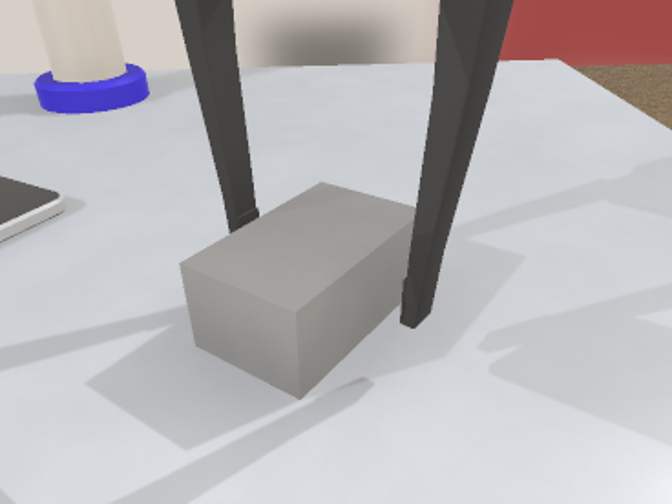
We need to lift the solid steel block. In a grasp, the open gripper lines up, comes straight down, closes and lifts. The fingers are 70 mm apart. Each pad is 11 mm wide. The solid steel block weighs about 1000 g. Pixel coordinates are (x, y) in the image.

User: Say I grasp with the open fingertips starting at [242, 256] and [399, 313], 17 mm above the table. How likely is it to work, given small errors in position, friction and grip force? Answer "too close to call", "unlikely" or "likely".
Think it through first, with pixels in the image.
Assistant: Way in: clear.
The fingers overlap it by 18 mm from their tips.
Width at the pads: 48 mm
Once gripped, the pads press on it head-on.
Weight: about 1000 g
Center of mass: [312, 276], 2 mm horizontally from the middle of where it's gripped
The pads can hold that.
Answer: likely
